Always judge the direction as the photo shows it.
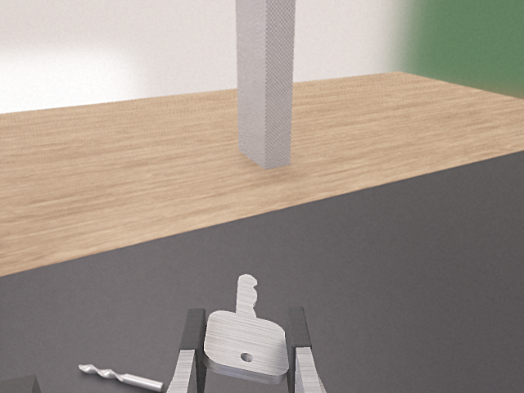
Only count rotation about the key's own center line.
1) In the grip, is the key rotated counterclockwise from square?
No

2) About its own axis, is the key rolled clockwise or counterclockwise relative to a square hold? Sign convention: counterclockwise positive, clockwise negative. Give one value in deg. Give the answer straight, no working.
-16
